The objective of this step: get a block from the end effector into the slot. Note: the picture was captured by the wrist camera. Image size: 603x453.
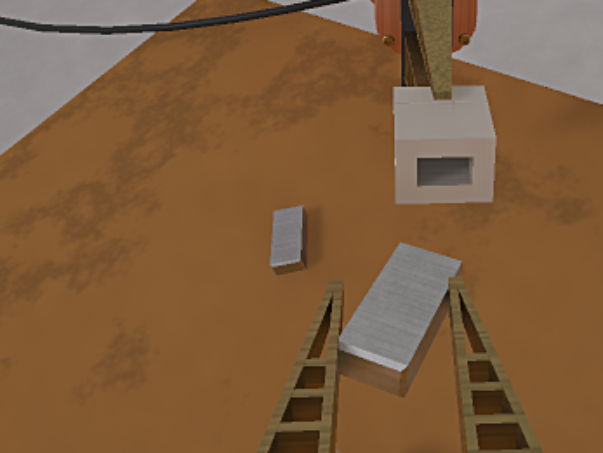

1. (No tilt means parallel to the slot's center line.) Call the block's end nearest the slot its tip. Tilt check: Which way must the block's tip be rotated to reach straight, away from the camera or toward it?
The tip must be rotated 3° toward the camera.
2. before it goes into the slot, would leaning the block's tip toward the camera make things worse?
no
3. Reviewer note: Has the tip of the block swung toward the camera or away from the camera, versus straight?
The tip has swung 3° away from the camera.
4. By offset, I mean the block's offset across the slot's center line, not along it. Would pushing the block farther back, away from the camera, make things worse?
No
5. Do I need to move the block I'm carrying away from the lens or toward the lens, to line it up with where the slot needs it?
I need to move it away from the lens.
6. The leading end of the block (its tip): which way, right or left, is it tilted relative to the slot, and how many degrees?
Right, 23°
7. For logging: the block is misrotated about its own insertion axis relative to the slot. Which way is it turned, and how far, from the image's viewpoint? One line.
clockwise 4 degrees
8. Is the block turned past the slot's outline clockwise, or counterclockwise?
clockwise
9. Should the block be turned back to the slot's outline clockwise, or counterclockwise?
counterclockwise
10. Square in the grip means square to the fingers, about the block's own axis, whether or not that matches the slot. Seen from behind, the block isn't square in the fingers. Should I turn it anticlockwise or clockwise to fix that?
anticlockwise
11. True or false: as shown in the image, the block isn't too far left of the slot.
False
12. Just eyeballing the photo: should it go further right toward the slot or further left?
It should go further right.
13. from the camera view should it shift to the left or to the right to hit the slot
to the right
